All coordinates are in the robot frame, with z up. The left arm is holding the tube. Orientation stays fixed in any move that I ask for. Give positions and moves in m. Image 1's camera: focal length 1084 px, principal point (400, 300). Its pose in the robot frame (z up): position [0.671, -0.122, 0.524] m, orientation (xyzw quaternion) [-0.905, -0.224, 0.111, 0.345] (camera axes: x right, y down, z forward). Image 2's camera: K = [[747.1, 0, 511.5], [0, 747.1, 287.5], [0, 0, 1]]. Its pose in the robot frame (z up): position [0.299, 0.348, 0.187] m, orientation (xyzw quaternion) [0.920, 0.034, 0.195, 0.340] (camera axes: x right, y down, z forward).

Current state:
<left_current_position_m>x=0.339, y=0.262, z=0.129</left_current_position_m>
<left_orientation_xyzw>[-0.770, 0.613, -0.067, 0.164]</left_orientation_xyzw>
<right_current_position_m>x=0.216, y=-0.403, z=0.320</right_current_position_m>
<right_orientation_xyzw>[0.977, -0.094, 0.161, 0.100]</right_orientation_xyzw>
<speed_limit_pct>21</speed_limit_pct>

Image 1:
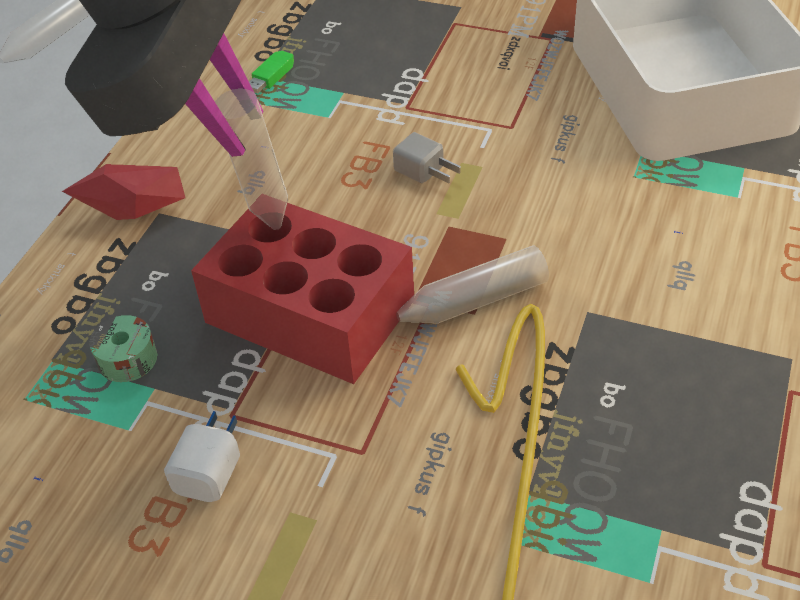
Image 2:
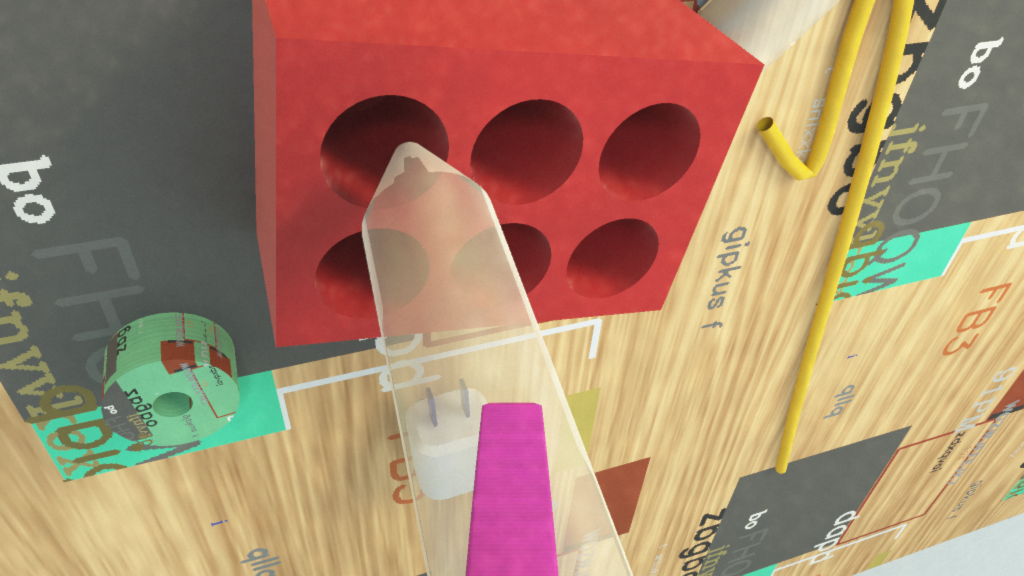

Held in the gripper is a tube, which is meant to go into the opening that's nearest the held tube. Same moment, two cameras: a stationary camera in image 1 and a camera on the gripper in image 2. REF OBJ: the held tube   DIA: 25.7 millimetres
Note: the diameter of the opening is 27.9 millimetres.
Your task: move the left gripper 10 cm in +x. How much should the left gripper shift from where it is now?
x=0.100, y=0.000, z=0.000
